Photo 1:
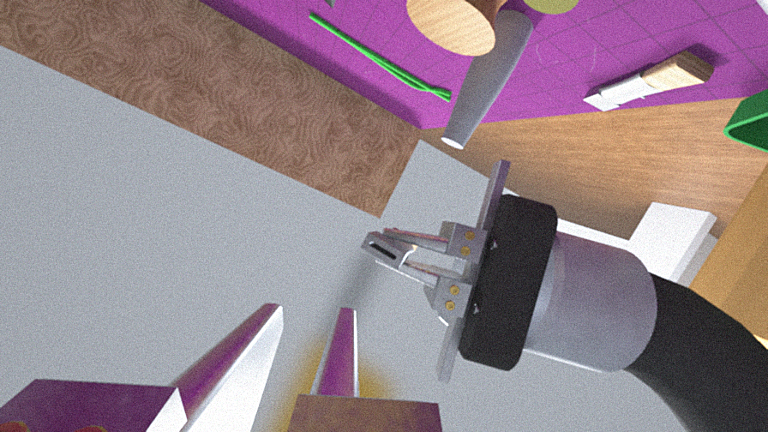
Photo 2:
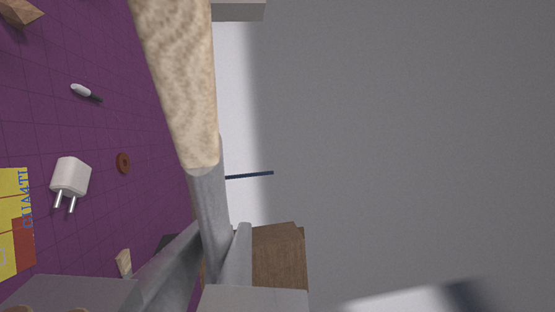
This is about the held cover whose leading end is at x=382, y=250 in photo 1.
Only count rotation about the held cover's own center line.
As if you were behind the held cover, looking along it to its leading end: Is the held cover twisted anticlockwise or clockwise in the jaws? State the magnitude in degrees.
anticlockwise, 14 deg
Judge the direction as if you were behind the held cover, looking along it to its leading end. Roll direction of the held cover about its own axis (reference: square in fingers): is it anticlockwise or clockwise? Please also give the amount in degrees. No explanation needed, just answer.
anticlockwise, 14 deg
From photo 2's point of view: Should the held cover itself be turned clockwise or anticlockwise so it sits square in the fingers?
clockwise
